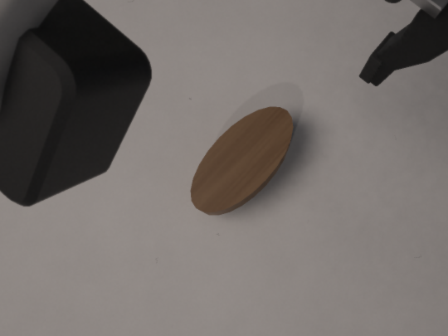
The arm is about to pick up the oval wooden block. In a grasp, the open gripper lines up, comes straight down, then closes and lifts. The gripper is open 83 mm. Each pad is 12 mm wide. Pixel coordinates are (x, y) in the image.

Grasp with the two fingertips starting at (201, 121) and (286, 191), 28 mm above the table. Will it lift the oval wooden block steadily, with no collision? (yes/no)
yes
